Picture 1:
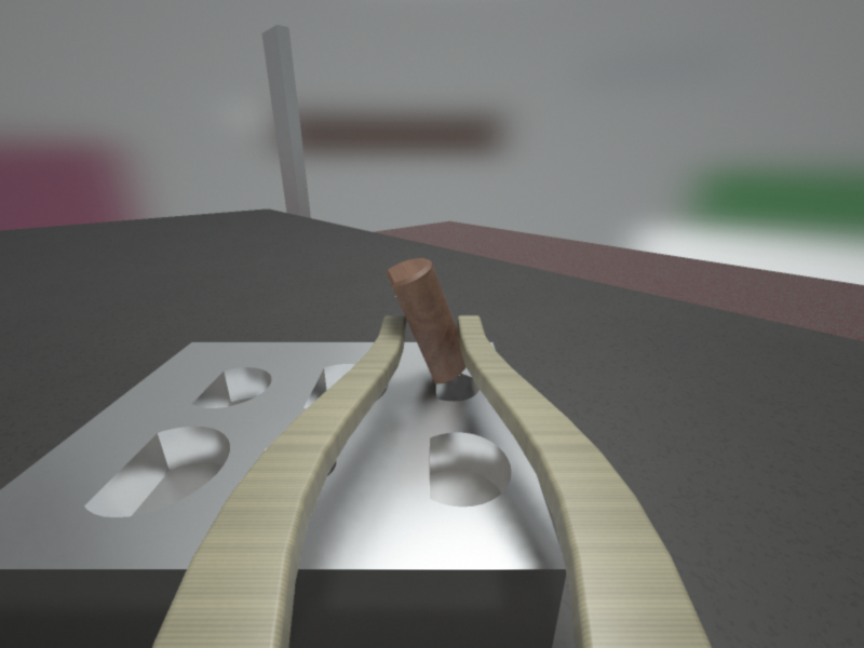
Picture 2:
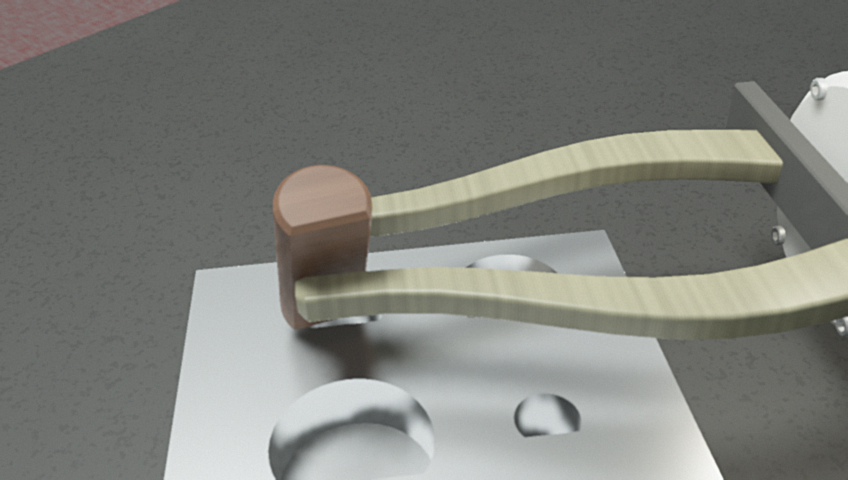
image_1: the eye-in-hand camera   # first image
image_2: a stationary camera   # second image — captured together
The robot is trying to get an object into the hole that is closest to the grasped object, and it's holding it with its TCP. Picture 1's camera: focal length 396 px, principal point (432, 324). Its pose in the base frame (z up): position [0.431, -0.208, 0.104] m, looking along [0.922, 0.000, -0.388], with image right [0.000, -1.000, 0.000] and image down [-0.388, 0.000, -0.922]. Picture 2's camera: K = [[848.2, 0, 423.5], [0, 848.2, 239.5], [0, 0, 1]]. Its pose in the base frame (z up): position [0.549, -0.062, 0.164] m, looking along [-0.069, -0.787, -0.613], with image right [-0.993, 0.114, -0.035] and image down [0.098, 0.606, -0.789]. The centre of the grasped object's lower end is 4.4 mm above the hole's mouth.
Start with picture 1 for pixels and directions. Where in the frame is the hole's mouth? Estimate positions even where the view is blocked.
(452, 386)

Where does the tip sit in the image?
(444, 369)

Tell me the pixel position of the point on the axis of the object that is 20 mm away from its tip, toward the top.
(426, 325)

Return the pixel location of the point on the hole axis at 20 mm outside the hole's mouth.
(453, 336)

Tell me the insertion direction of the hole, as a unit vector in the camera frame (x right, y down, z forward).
[0.00, 0.92, 0.39]

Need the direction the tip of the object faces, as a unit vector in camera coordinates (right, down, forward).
[0.34, 0.82, 0.46]

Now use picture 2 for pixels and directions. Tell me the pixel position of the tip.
(321, 303)

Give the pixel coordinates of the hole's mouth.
(343, 307)

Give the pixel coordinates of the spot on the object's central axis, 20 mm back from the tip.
(322, 259)

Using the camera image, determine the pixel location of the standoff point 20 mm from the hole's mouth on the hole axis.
(335, 242)

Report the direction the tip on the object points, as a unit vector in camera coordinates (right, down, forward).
[-0.11, 0.54, 0.83]

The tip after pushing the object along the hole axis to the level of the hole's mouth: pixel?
(323, 317)

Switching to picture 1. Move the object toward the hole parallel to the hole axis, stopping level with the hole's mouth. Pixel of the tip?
(444, 379)

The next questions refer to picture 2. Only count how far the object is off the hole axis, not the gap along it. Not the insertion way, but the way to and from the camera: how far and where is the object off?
2 mm too close to the camera

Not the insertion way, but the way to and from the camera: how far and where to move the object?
2 mm farther from the camera

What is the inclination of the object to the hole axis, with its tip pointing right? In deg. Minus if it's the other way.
-5

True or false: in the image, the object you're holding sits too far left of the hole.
True

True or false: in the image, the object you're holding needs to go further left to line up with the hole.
False

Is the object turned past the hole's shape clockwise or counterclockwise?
counterclockwise

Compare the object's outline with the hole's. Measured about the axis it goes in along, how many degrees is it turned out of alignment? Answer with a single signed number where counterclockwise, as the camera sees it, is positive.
+13 degrees

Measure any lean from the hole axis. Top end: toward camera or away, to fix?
away

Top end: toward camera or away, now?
toward
